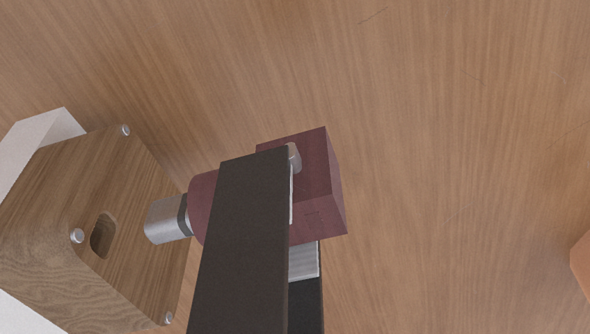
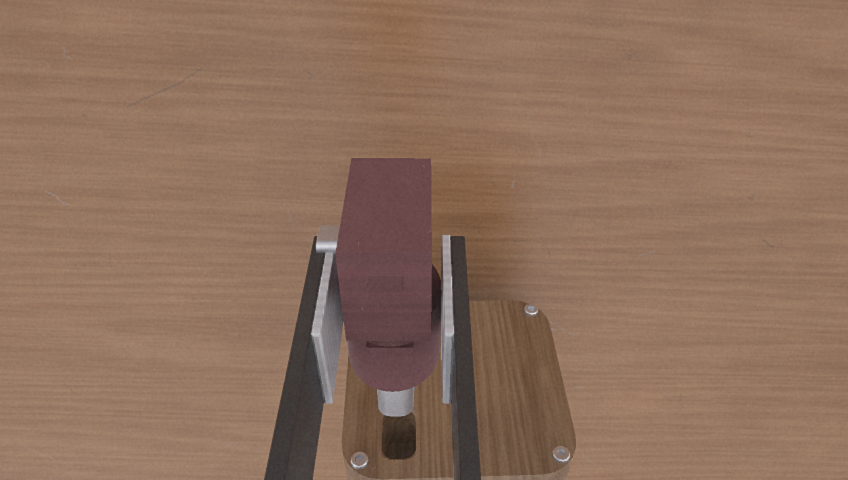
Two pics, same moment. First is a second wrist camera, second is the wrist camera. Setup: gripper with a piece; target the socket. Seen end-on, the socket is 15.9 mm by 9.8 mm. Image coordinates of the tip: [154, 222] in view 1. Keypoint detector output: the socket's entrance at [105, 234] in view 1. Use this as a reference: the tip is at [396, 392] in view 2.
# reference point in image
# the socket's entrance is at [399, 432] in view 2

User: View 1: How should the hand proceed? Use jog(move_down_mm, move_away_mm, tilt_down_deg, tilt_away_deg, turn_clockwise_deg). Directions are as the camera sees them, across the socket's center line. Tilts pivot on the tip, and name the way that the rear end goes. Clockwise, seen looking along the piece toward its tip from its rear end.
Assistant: jog(0.0, 0.0, 1, -1, -2)
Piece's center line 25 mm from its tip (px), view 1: [221, 206]
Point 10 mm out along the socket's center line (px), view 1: [129, 228]
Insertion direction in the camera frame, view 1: [-0.95, 0.24, 0.21]
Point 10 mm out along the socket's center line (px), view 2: [397, 412]
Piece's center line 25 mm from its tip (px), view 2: [393, 330]
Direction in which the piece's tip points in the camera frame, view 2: [0.00, 0.76, 0.65]
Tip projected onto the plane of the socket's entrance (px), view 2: [399, 432]
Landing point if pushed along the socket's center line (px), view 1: [105, 234]
